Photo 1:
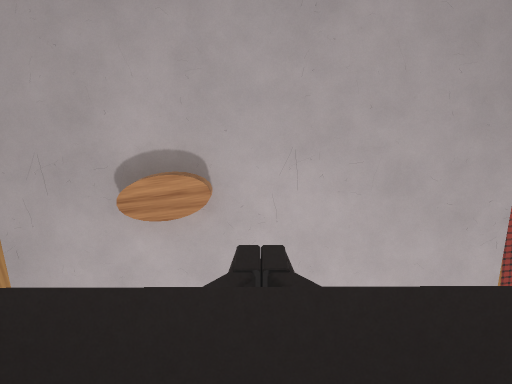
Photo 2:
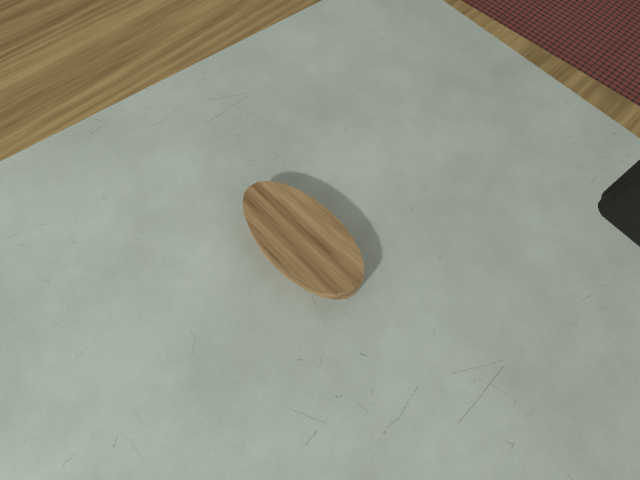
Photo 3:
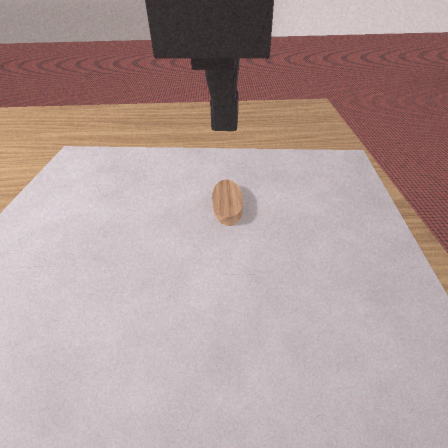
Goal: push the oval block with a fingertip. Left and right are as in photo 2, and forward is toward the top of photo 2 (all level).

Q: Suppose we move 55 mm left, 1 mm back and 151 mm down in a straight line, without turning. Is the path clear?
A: No
